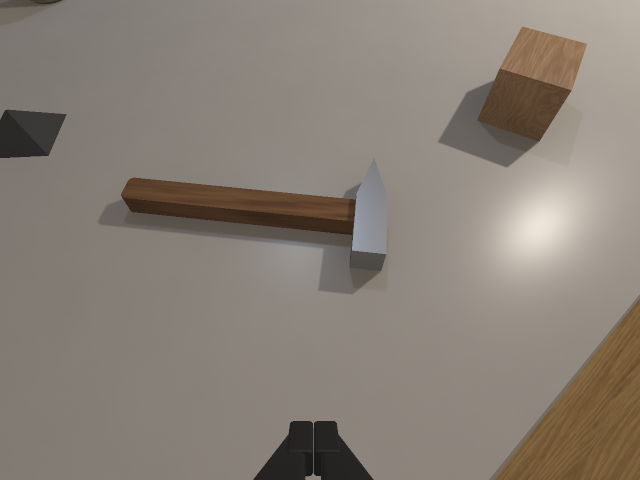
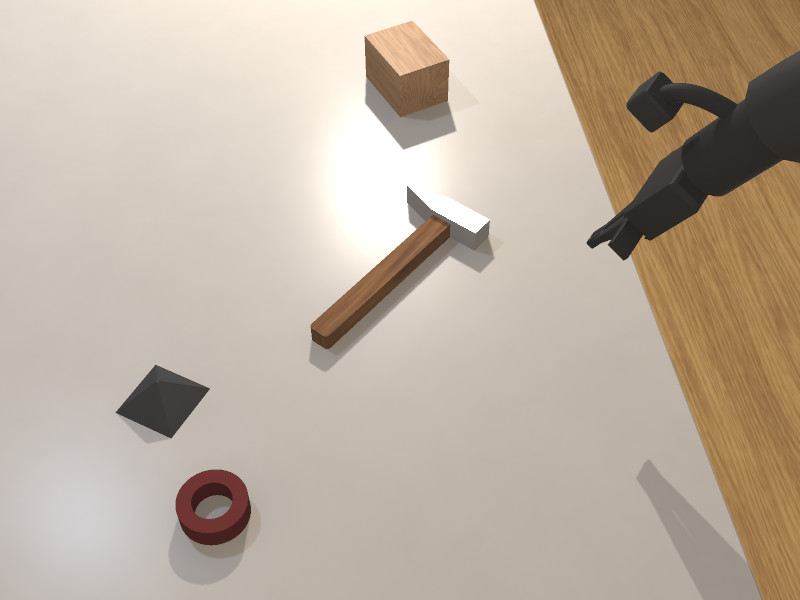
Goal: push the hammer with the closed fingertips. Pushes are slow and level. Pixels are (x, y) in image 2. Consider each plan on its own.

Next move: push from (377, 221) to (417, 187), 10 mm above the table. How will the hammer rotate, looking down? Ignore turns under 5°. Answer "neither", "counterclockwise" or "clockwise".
clockwise

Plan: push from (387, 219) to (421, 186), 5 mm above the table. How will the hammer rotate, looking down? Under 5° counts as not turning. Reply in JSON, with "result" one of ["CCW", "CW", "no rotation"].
{"result": "CW"}

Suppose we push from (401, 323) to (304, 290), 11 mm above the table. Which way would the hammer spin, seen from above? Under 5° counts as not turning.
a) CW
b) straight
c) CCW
a
